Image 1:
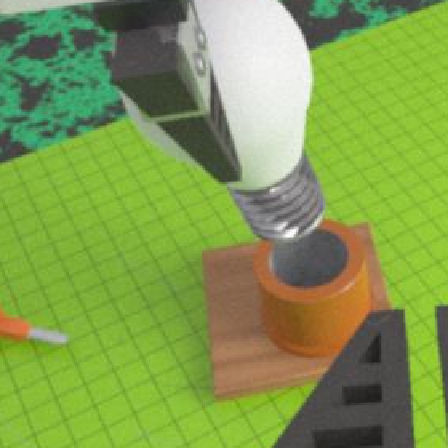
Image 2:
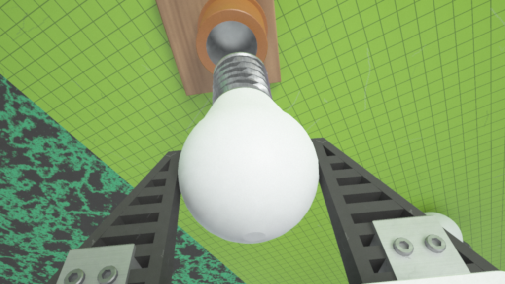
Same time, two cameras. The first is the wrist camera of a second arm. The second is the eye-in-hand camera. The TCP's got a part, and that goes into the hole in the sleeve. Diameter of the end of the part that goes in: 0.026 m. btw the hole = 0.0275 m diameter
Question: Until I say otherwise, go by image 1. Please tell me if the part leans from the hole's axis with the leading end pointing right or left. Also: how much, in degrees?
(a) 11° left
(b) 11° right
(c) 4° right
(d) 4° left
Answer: b
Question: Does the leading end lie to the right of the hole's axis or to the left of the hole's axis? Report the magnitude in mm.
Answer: 4 mm left
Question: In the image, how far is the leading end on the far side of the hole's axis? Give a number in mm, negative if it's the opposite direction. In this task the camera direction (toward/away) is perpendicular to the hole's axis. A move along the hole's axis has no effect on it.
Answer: -4
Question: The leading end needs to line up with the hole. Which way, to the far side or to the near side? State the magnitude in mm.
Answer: 4 mm to the far side
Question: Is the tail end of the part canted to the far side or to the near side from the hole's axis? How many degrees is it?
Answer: 1° to the near side
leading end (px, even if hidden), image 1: (288, 213)
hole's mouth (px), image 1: (309, 257)
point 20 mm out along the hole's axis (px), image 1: (301, 216)
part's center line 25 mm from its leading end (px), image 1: (260, 158)
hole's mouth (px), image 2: (231, 47)
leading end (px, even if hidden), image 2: (240, 74)
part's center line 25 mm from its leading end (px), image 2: (243, 110)
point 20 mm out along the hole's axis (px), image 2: (231, 62)
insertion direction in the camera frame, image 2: [-0.03, -0.63, 0.78]
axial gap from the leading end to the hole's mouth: 26 mm
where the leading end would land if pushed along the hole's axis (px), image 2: (239, 53)
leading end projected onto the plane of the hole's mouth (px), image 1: (299, 267)
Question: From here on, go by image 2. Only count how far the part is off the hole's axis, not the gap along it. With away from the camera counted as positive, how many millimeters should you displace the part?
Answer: -3 mm
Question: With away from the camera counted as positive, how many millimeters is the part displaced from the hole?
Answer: 3 mm
